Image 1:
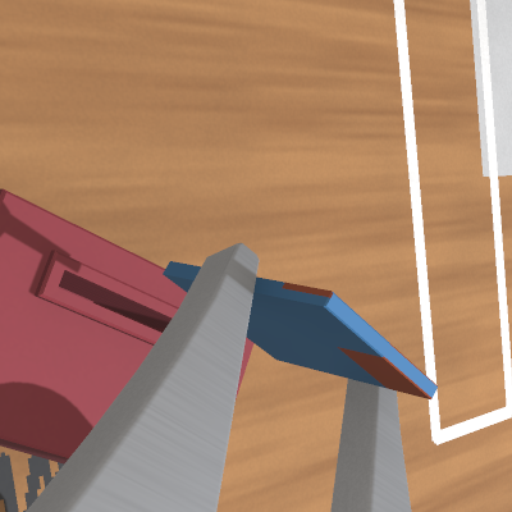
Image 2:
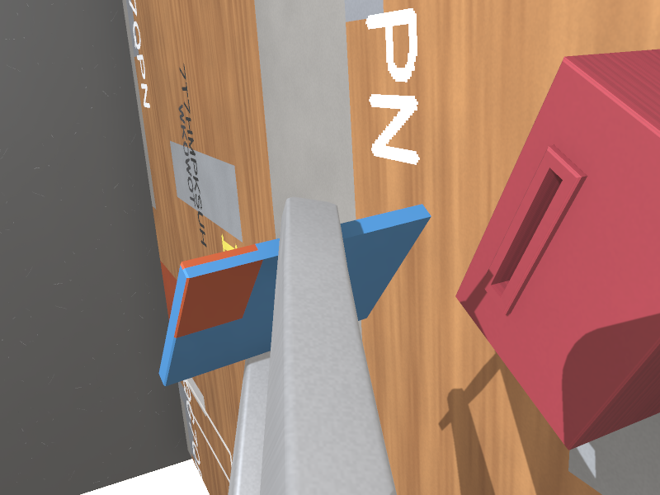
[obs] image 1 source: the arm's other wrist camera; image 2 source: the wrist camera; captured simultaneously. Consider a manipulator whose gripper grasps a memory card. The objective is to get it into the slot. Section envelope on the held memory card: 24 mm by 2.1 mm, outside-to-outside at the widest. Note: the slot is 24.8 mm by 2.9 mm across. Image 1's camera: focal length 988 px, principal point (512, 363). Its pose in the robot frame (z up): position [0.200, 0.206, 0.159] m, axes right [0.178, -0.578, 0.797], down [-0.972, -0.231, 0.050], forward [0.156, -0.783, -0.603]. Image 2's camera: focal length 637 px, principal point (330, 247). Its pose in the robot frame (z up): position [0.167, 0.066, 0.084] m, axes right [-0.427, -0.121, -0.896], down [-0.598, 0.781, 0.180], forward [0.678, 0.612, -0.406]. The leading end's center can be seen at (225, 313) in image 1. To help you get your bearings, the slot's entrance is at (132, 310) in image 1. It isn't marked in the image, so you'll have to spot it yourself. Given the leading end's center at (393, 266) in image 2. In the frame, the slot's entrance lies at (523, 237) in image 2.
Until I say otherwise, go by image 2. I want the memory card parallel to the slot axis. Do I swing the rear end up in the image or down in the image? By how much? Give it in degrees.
3.1 degrees up
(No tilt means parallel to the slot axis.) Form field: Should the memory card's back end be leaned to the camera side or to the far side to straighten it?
The back end should be leaned 6.3° to the far side.
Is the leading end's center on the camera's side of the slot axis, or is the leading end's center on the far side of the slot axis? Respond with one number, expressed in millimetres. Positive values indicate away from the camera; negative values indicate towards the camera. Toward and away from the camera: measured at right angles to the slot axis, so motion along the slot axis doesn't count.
0
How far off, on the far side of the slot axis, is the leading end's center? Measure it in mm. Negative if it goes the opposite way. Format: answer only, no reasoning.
0
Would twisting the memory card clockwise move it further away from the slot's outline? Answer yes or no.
Yes
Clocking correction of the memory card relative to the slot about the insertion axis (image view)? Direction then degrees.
CCW 9.4 deg
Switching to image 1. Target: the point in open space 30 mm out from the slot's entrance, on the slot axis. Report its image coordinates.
(254, 313)
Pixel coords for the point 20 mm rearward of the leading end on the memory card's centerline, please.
(320, 334)
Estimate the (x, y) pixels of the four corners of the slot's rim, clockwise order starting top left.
(64, 269), (198, 329), (192, 346), (57, 287)
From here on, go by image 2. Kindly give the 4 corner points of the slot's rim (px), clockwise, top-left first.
(549, 167), (562, 180), (500, 297), (490, 285)
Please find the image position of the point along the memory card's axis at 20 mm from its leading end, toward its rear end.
(265, 304)
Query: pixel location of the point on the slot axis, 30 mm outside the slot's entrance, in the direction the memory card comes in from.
(350, 276)
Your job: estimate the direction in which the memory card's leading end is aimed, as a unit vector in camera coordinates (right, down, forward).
[0.84, -0.22, 0.51]
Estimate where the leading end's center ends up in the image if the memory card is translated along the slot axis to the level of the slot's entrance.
(523, 236)
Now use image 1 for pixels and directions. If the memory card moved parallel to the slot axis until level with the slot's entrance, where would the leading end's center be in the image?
(133, 310)
